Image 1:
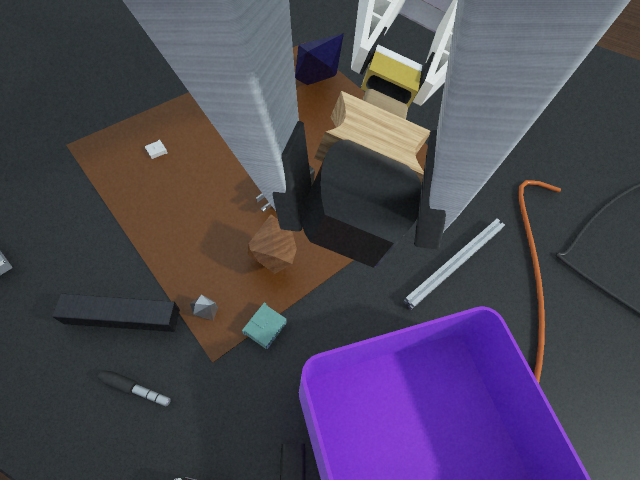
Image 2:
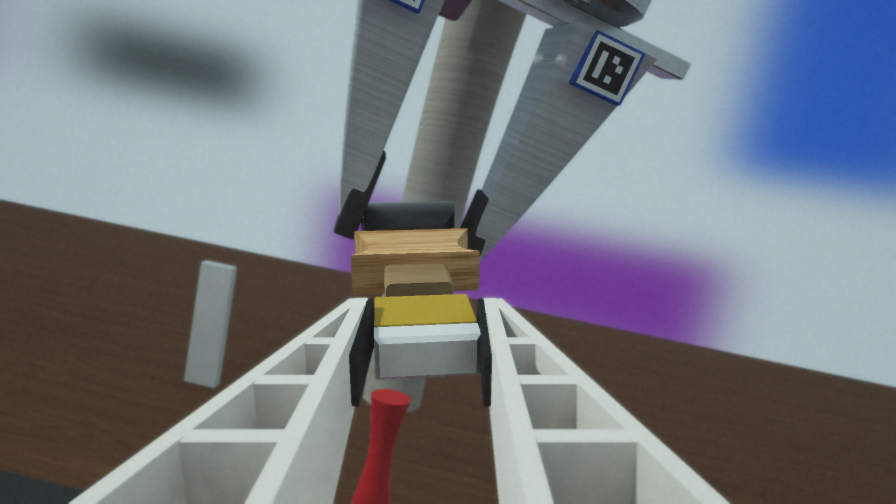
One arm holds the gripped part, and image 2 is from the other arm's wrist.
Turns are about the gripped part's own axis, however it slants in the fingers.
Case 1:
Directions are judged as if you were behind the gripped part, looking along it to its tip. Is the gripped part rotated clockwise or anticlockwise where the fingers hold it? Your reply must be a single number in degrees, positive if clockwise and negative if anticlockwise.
+23
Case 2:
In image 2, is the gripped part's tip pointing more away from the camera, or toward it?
Toward
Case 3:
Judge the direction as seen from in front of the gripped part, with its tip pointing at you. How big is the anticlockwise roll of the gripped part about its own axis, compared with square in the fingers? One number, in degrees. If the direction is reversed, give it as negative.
+23
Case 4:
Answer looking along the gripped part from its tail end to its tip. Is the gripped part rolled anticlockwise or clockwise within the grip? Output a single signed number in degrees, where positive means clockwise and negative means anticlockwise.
+23
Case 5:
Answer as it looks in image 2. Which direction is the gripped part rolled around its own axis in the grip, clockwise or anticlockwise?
Anticlockwise
